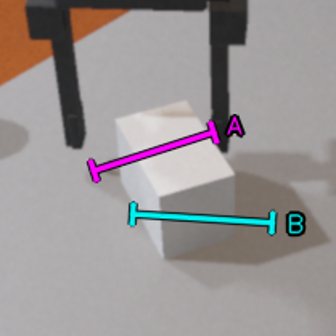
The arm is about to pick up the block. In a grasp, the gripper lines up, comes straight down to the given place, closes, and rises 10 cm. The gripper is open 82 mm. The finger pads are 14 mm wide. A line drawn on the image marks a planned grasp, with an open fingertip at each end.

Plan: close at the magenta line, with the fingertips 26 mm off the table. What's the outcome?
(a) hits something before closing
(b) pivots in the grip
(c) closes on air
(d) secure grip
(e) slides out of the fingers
d
